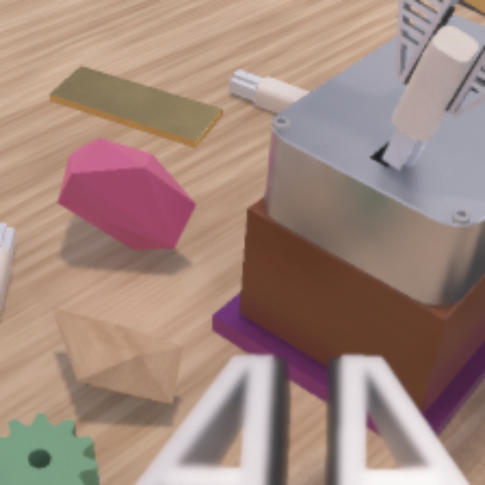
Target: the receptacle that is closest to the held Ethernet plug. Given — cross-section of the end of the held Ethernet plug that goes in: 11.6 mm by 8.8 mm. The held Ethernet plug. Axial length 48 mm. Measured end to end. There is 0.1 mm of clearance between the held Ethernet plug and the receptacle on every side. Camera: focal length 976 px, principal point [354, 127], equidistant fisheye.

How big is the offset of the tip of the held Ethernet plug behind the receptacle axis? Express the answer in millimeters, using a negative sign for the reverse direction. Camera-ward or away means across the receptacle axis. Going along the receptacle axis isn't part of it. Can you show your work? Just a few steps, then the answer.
Tip at [398, 154], receptacle at [388, 154]
Gap along the axis ≈ 1.6 mm
Pushed straight in, it lands at [398, 159]
Its miss has a component of 2.8 px toward the viewer
Scale that way ≈ 1.88 px/mm
Offset = 2.8 / 1.88 = 1.5 mm
So: -1.5
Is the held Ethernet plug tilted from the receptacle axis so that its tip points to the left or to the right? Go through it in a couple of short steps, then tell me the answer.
Tip at [398, 154]
30 mm back along its center line: [432, 88]
If it were straight, that would be at [414, 72]
The difference has a component of 20.5 px to the right
At about 3.45 px/mm, that's 20.5 / 3.45 = 5.9 mm
Its rear end leans asin(5.9 / 30) = 11° that way, so its tip points to the left
So: left
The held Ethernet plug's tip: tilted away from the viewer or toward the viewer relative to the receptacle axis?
away
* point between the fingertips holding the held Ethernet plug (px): [427, 96]
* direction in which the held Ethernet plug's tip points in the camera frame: [-0.30, 0.66, 0.69]
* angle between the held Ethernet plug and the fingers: 32°
